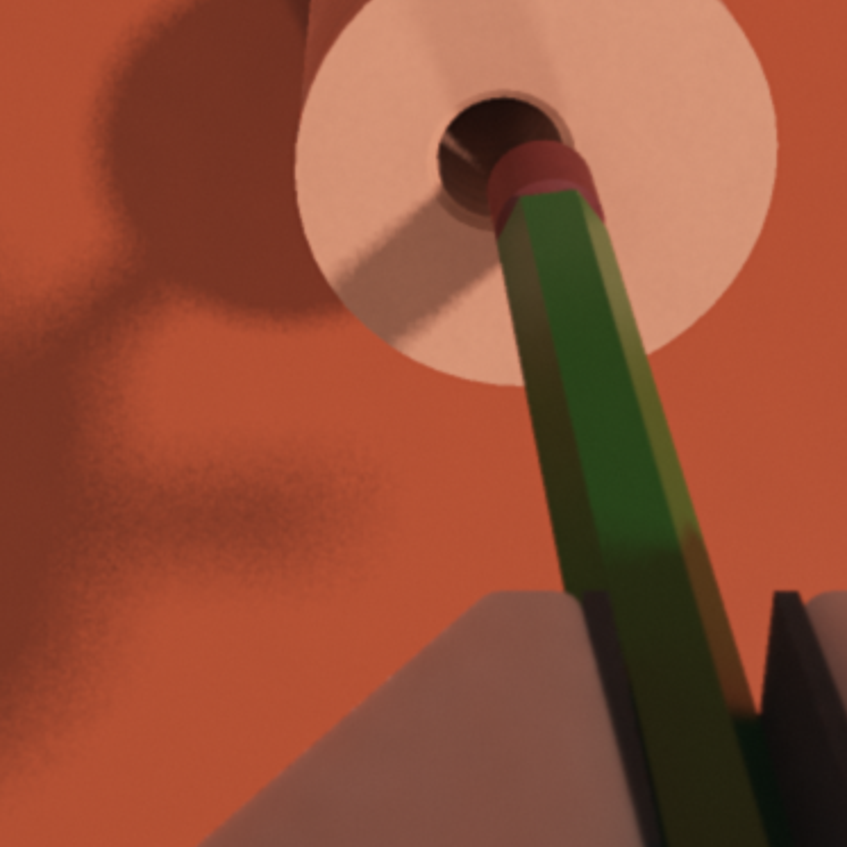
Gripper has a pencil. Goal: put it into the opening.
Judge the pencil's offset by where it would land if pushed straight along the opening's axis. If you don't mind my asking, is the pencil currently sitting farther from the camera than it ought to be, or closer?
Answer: farther

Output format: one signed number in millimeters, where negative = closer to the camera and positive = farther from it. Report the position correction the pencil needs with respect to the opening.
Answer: -2

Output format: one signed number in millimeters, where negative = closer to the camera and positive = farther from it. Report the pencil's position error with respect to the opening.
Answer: 2

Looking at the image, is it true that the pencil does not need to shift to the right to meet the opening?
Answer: Yes

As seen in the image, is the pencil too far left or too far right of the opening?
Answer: Too far right

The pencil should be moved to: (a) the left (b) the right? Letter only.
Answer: a

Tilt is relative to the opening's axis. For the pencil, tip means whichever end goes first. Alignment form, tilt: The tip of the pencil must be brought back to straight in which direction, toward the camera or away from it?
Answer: The tip must be brought back 5.2° away from the camera.
